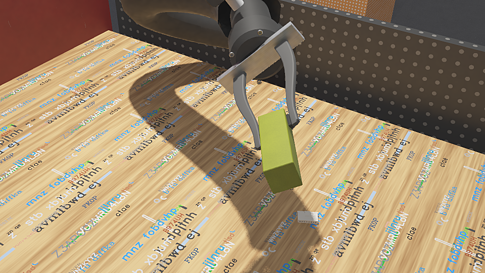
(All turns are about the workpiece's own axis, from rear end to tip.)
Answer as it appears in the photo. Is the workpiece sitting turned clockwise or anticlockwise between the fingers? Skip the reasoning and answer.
clockwise
